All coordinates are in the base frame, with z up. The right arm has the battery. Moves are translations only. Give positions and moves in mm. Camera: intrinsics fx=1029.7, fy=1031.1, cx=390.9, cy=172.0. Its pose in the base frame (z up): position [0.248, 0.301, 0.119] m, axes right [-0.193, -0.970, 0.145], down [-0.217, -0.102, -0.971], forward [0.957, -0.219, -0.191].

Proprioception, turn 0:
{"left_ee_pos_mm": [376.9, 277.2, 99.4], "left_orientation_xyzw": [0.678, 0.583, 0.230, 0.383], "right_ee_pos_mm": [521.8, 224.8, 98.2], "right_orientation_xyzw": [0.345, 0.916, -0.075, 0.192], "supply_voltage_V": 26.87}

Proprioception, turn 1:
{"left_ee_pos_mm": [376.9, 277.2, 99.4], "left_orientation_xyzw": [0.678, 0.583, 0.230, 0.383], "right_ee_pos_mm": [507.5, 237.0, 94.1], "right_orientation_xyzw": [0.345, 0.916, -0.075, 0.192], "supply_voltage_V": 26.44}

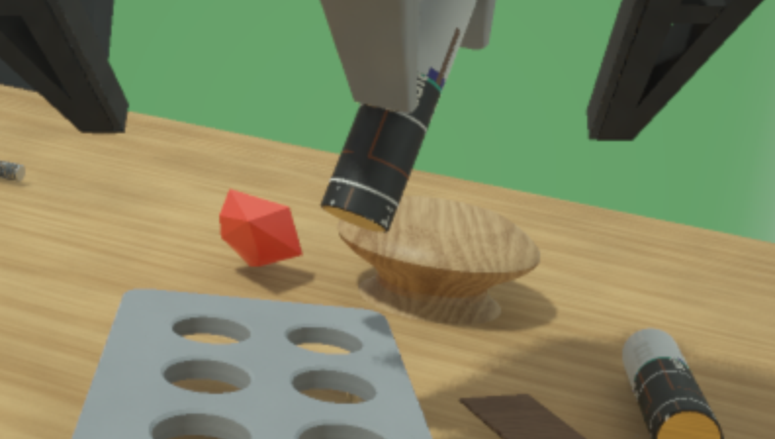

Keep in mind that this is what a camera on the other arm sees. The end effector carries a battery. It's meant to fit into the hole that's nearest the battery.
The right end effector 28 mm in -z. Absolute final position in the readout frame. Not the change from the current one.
[507.5, 237.0, 66.1]

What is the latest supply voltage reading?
26.44 V
